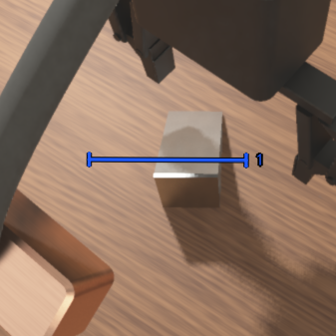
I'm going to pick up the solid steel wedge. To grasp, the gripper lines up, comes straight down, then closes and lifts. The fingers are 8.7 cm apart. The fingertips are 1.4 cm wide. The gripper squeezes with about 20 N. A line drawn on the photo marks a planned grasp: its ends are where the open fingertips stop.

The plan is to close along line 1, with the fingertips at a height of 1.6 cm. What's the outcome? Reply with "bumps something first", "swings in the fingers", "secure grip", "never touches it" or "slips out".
secure grip
